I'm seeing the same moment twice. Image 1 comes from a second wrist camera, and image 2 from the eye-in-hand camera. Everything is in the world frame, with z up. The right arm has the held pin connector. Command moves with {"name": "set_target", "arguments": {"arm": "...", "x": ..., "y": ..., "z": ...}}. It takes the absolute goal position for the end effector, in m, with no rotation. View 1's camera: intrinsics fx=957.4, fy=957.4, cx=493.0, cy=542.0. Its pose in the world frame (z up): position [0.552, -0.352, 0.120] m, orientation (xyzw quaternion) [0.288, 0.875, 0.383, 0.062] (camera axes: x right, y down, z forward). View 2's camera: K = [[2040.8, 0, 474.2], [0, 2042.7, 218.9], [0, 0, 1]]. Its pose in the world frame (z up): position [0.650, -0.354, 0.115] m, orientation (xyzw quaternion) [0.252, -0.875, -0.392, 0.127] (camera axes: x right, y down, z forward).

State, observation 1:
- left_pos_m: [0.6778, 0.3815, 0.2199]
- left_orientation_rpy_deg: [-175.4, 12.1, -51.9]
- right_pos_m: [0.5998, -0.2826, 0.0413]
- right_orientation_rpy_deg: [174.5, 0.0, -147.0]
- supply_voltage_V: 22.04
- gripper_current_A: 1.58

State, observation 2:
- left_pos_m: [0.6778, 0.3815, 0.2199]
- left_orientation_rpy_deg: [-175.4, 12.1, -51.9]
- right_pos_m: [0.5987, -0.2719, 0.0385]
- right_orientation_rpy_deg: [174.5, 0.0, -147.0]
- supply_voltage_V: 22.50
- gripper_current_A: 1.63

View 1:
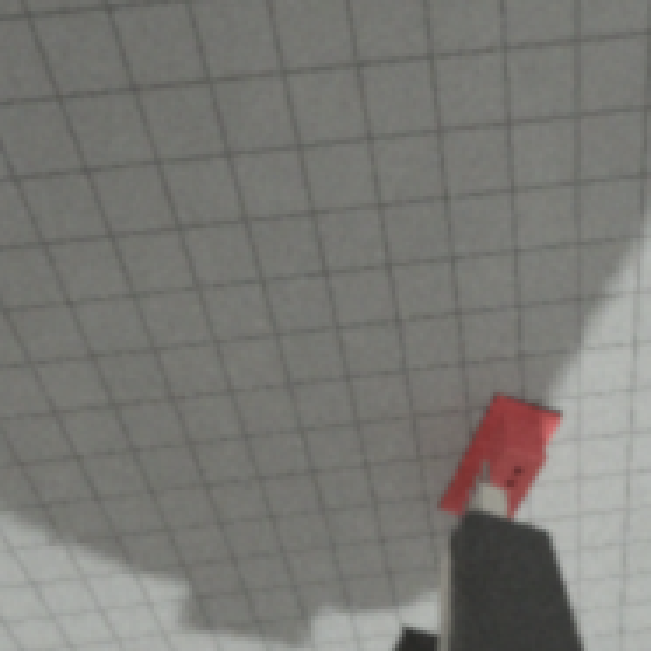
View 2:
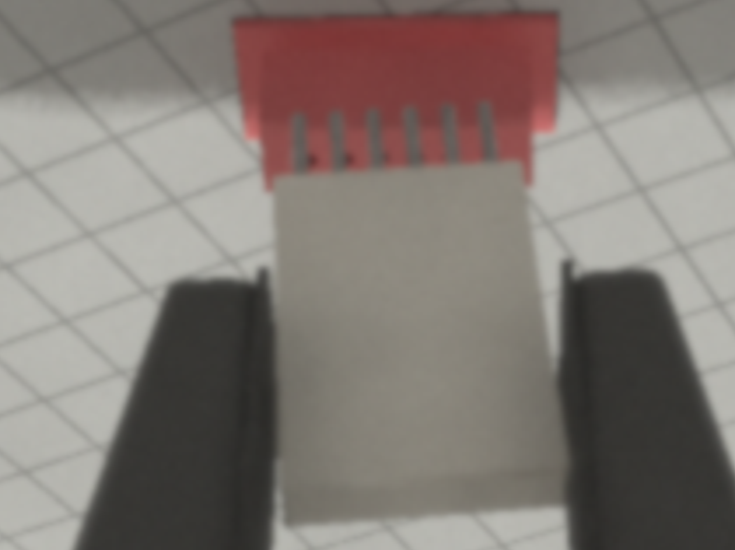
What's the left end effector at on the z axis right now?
0.2199
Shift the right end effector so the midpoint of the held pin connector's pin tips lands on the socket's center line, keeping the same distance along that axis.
{"name": "set_target", "arguments": {"arm": "right", "x": 0.5959, "y": -0.2680, "z": 0.0389}}
